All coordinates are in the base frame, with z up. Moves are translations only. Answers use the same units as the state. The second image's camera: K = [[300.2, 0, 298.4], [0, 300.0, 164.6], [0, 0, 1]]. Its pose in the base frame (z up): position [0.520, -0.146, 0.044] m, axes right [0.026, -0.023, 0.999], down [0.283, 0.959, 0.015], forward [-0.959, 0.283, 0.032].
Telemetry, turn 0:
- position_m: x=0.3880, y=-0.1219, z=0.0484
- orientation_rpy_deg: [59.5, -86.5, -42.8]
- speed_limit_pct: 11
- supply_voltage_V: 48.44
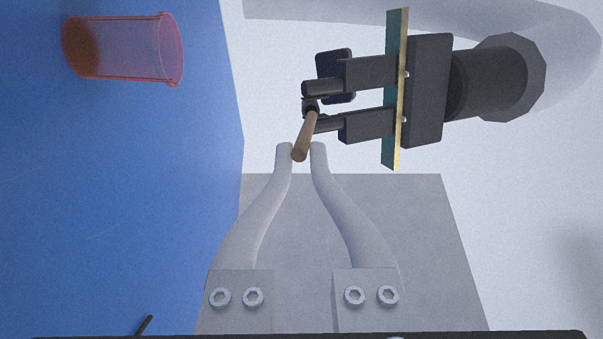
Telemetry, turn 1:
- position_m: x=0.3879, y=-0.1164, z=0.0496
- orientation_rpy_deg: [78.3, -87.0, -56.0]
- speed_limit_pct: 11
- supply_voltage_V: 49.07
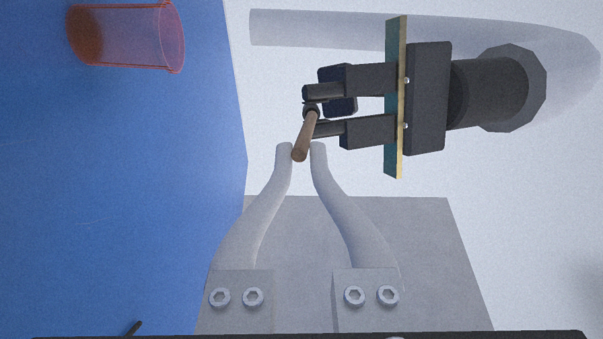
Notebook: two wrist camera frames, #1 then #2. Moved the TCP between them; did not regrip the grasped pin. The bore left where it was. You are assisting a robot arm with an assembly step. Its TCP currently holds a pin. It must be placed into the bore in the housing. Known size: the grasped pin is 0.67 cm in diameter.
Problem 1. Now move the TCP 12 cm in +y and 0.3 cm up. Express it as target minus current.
x=0.0000, y=0.1200, z=0.0030
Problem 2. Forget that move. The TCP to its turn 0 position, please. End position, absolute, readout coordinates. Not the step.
x=0.3880, y=-0.1219, z=0.0484
